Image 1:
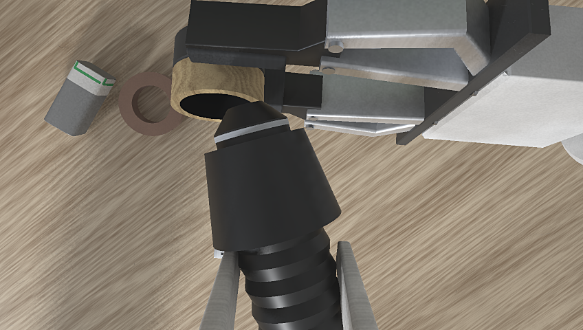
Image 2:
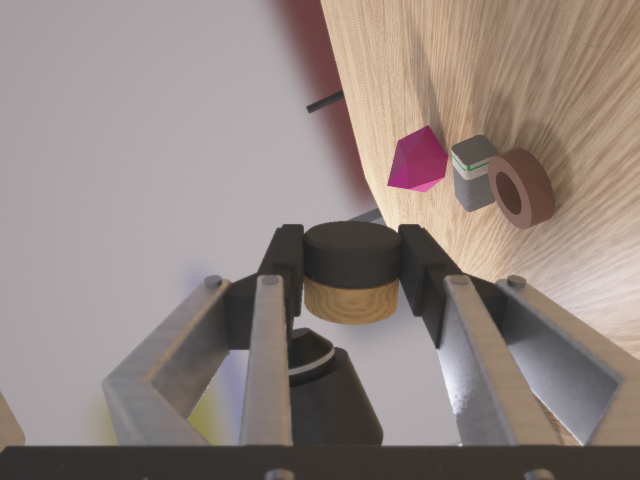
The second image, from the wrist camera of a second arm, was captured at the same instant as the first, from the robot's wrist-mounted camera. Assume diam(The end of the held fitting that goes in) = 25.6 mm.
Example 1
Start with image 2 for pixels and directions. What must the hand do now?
Tilt the held fitting's back end 15 degrees left and 16 degrees away from the camera, pivoting on its tip. Move the held fitting 21.2 mm right and 12.3 mm away from the camera. Then push it straight in.
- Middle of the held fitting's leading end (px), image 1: (245, 105)
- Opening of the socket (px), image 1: (218, 107)
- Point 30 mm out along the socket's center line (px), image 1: (215, 182)
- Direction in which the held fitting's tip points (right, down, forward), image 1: [-0.25, -0.96, -0.07]
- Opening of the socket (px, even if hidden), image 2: (350, 300)
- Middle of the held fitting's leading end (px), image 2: (293, 333)
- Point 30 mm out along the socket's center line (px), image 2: (348, 366)
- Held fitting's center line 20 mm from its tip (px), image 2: (307, 386)
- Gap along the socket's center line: 7.2 mm
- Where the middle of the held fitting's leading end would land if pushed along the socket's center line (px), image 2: (293, 316)
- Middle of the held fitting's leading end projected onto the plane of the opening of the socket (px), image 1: (245, 85)
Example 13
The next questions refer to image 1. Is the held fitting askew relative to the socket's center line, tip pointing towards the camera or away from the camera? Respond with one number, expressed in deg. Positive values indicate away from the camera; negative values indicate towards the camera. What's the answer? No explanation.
-14
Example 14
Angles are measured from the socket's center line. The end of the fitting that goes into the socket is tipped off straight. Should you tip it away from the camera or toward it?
away
